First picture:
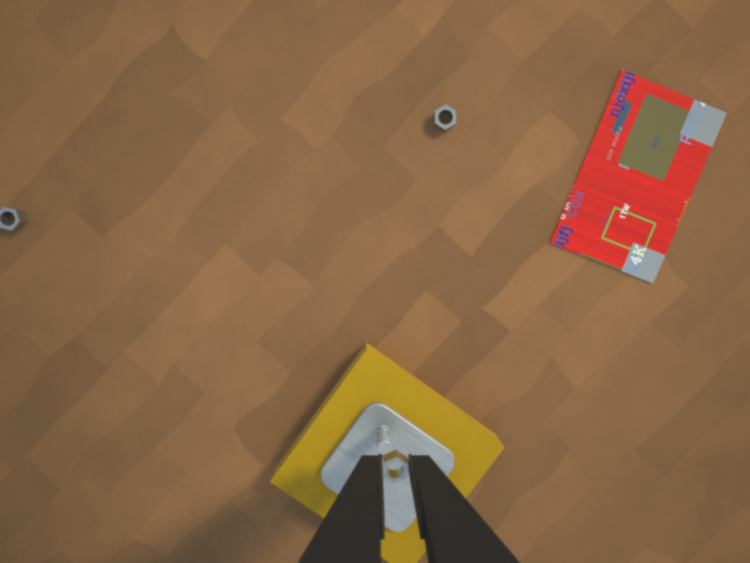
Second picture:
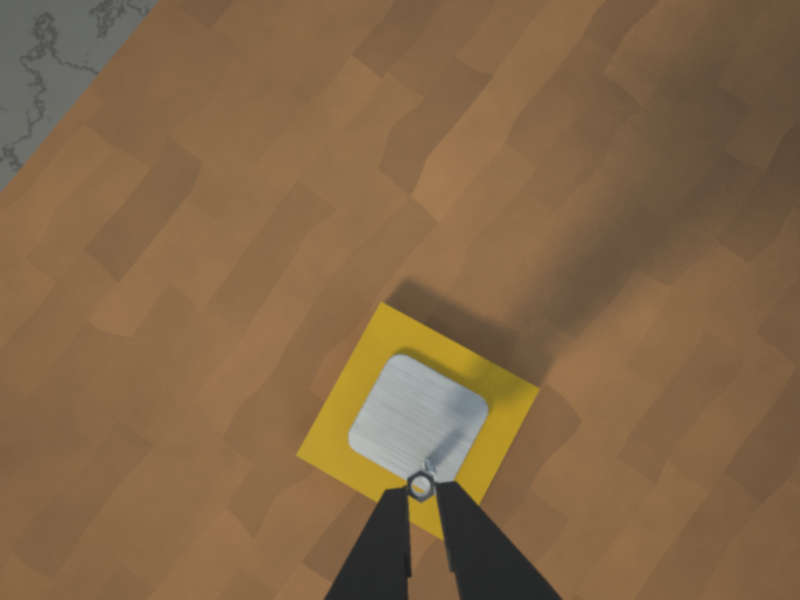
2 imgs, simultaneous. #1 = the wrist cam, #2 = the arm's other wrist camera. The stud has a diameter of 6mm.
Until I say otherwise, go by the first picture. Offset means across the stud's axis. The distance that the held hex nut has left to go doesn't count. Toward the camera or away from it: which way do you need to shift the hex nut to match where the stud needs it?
Toward
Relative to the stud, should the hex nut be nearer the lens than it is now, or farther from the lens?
Nearer
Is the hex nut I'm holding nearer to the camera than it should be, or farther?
It's farther than it should be.
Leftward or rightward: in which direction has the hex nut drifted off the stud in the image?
Rightward
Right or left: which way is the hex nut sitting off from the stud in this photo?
right
